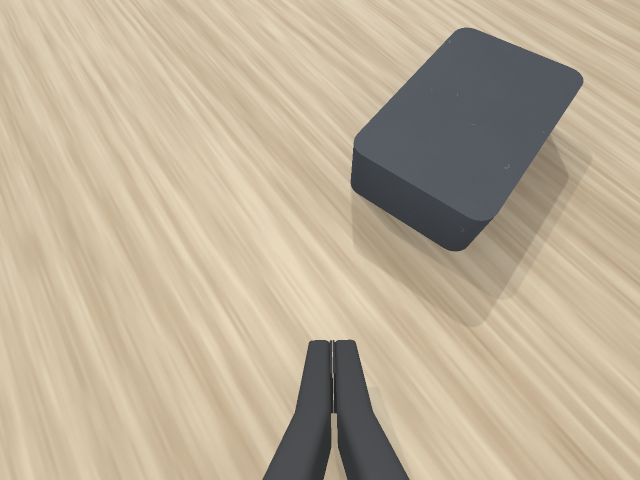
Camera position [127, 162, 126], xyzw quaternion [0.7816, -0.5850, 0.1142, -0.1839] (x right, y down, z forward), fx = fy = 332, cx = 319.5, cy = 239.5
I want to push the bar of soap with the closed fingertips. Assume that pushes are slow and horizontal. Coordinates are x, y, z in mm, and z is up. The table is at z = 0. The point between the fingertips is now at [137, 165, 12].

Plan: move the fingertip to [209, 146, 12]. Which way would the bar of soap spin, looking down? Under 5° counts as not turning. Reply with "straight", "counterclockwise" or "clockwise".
straight

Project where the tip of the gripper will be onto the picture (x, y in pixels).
[427, 191]

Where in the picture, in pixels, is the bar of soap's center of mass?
[461, 132]

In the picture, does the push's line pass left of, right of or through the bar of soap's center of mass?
Through it

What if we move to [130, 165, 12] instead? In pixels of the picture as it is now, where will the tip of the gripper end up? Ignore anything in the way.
[327, 379]

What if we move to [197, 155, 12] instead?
[401, 209]

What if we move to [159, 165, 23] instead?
[351, 285]
